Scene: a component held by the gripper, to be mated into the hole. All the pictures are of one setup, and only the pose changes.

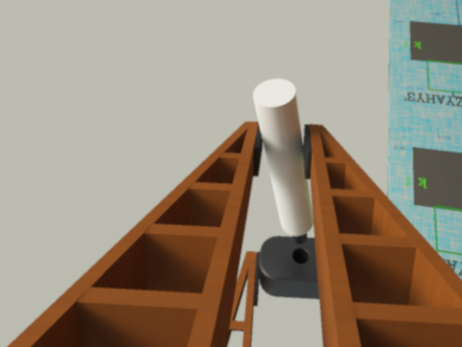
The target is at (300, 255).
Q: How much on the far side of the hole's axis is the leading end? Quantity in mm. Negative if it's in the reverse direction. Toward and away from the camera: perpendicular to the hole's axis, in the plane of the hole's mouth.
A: 1.8
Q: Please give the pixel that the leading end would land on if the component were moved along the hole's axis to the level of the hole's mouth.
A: (298, 251)

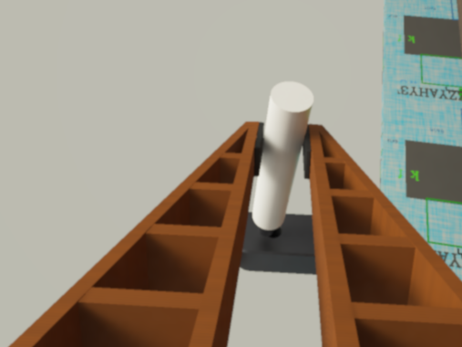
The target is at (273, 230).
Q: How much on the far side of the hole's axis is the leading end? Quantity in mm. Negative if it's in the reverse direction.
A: -2.8
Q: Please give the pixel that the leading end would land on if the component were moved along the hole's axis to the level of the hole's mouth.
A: (265, 236)

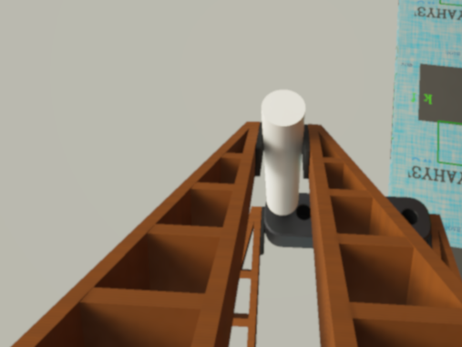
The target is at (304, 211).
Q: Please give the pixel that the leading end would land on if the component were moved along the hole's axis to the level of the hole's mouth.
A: (282, 211)

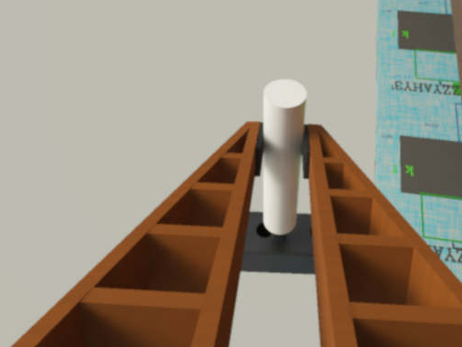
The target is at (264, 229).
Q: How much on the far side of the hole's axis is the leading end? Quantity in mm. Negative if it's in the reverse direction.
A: -3.2
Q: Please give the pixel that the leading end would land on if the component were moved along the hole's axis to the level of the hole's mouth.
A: (279, 237)

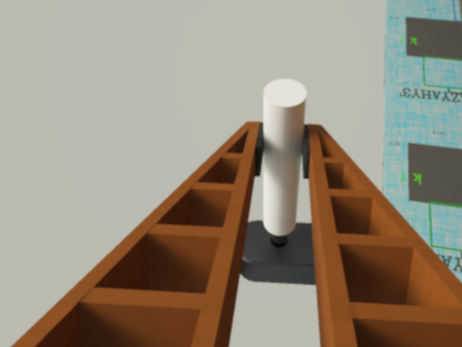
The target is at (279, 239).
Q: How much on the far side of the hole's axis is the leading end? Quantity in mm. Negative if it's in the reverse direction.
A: 0.0
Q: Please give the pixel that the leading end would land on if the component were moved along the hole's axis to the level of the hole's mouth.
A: (279, 239)
